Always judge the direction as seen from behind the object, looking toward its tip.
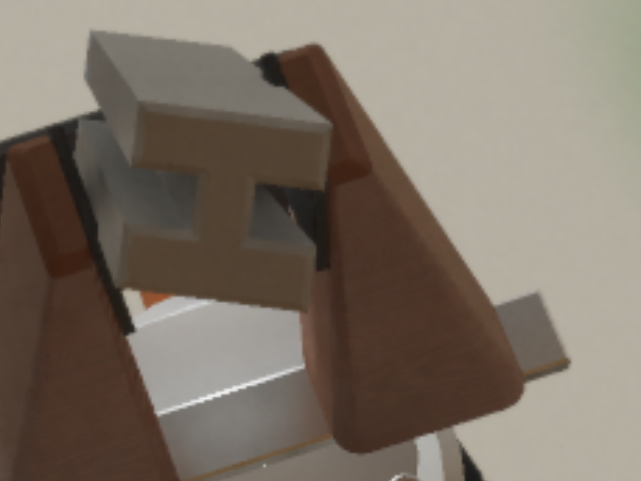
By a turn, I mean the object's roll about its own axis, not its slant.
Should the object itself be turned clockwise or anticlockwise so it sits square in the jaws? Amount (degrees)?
26° clockwise

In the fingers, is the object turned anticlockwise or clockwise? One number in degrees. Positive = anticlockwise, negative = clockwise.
+26
